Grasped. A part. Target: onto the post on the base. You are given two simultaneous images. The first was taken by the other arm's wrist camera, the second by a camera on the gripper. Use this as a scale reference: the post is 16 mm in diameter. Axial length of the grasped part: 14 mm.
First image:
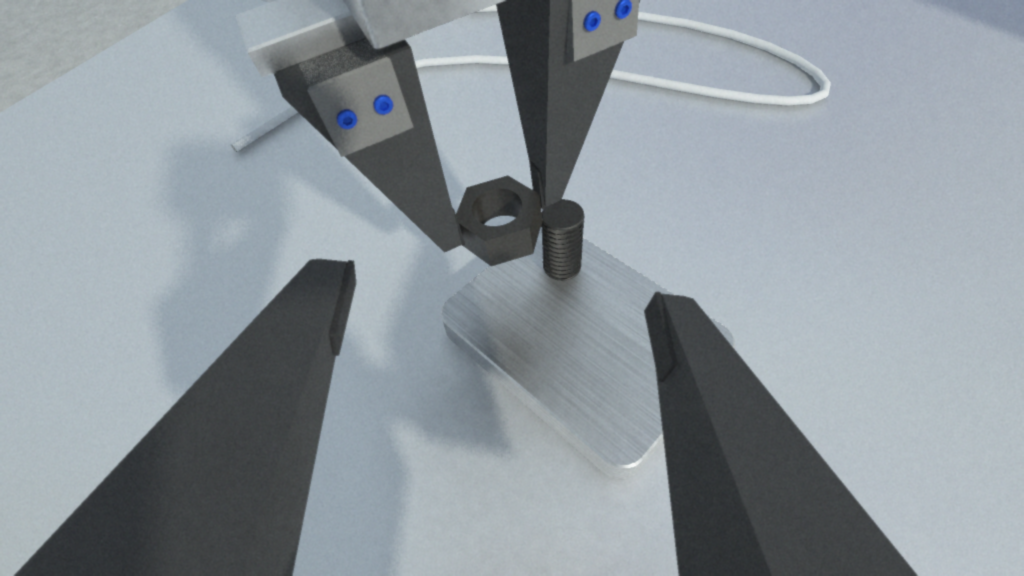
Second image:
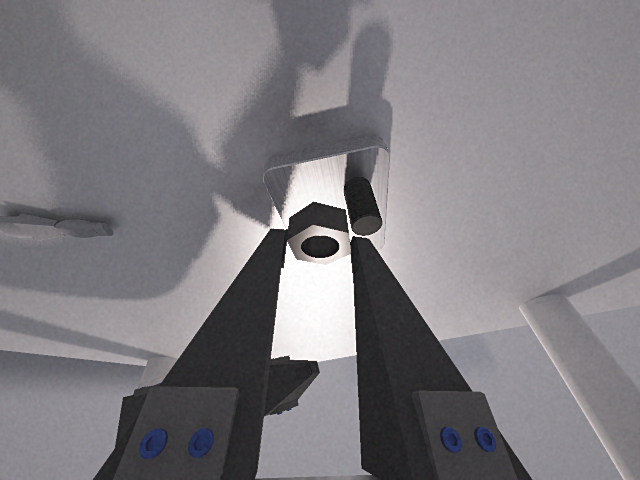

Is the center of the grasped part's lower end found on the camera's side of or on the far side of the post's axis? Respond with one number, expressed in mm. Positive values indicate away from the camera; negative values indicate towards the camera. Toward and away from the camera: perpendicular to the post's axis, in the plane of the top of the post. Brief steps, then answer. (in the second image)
The second image: leading end at (320, 224), post at (367, 226)
The first image: leading end at (502, 233), post at (562, 213)
Let g be the gap along the axis, d the offset away from the second image's camera, and s the offset to the right in the second image
s ≈ -21.8 mm
In the second image it looks -6.7 mm out along the axis: 0.77 g + 0.63 d + 0.08 s = -6.7
In the first image it looks -7.1 mm out along the axis: 0.71 g - 0.45 d + 0.54 s = -7.1
Solving: g = 0.9 mm, d = -9.0 mm
Final answer: -9.0
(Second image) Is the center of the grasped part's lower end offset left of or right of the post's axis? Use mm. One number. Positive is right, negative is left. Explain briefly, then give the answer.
Leading end at (320, 224), post at (367, 226)
Gap along the axis ≈ 1.0 mm
Pushed straight on, it lands at (320, 222)
Its miss has a component of 45.5 px left
Scale that way ≈ 2.09 px/mm
Offset = 45.5 / 2.09 = 21.8 mm
Final answer: -21.8
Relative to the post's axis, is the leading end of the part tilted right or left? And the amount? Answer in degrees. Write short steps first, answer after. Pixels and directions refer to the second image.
Leading end at (320, 224)
10 mm back along its center line: (320, 240)
If it were straight, that would be at (321, 240)
The difference has a component of 1.4 px left
At about 2.25 px/mm, that's 1.4 / 2.25 = 0.6 mm
Its rear end leans asin(0.6 / 10) = 3° that way, so its leading end points right
Final answer: Right, 3 degrees
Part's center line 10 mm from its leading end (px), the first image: (498, 214)
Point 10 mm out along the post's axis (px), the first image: (563, 192)
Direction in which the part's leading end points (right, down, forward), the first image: [0.12, 0.56, 0.82]
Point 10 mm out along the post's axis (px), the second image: (371, 242)
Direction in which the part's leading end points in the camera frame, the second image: [0.00, -0.79, 0.62]
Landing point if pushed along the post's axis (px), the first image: (502, 235)
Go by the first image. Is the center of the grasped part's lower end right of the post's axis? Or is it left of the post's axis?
Left
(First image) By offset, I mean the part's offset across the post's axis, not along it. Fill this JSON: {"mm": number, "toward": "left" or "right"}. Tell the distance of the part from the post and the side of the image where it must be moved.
{"mm": 21.7, "toward": "right"}
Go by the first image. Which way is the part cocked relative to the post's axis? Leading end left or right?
Right
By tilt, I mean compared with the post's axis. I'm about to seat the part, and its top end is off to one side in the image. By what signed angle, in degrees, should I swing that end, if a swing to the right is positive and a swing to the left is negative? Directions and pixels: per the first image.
3°
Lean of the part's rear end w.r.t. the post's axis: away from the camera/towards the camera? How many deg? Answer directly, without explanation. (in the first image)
Towards, 2 degrees
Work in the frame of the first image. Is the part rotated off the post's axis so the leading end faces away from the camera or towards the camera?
Away
